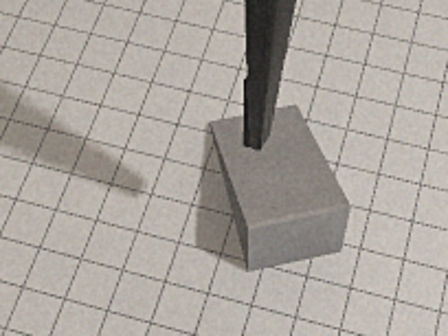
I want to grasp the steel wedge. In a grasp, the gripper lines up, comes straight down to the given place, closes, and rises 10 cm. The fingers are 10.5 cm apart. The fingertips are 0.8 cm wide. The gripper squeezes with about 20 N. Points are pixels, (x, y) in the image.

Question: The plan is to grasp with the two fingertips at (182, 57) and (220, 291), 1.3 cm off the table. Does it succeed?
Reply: No
